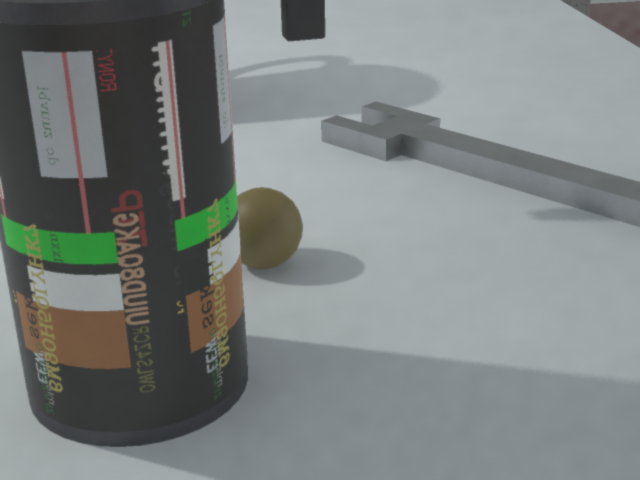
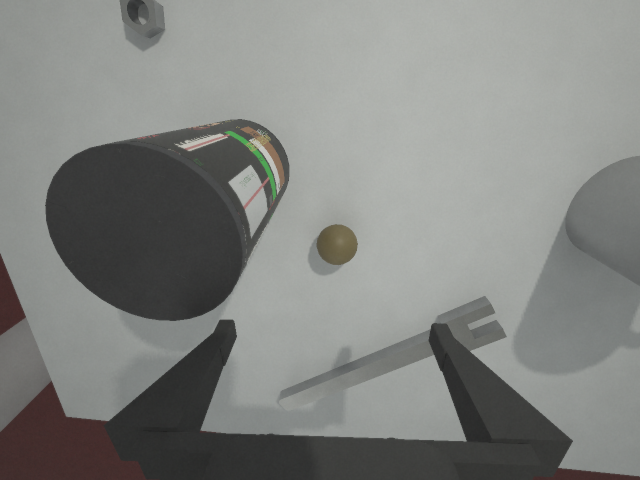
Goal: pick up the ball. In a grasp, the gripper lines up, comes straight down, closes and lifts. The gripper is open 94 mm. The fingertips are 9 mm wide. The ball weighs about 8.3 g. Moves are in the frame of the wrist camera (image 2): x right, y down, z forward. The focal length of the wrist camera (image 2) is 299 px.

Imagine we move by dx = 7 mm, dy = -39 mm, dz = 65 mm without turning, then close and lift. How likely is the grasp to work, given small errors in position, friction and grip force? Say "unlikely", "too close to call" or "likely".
too close to call
